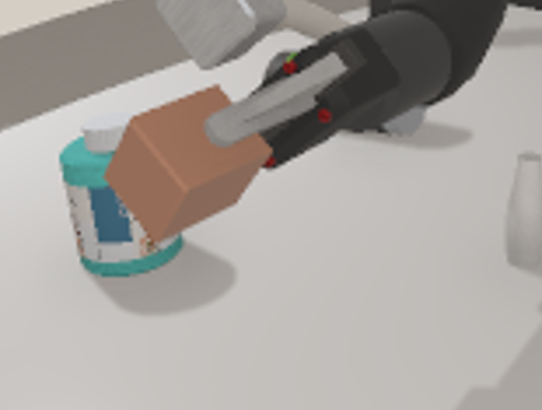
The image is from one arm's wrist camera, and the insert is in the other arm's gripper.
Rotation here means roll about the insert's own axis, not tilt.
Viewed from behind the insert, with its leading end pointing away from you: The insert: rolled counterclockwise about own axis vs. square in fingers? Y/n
No
